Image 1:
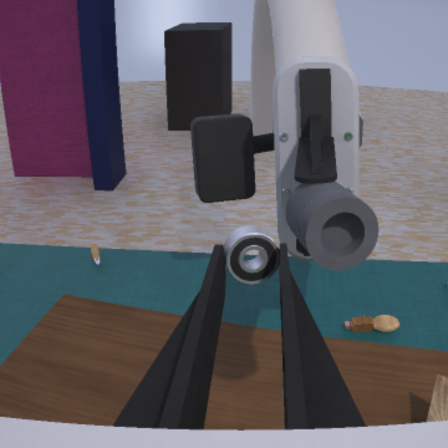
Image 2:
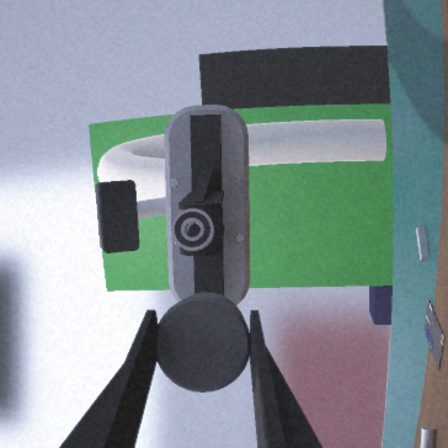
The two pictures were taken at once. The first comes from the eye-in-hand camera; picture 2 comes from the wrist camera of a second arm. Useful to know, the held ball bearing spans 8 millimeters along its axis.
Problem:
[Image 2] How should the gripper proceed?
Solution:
Shift the held ball bearing 6.3 mm right and 38.6 mm down in the image. Then slide it straight in.
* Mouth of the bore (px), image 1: (343, 234)
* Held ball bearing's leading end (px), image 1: (249, 250)
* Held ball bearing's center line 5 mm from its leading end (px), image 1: (251, 256)
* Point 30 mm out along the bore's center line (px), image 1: (373, 265)
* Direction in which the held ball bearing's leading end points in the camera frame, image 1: [-0.19, -0.33, 0.93]
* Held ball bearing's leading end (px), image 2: (192, 229)
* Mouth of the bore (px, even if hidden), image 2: (206, 332)
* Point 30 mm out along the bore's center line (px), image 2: (208, 324)
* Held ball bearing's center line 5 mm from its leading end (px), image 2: (193, 230)
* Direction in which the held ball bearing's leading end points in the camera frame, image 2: [-0.01, 0.06, -1.00]
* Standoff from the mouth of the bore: 21.2 mm
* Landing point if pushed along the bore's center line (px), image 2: (188, 224)
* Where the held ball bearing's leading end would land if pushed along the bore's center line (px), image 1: (239, 229)
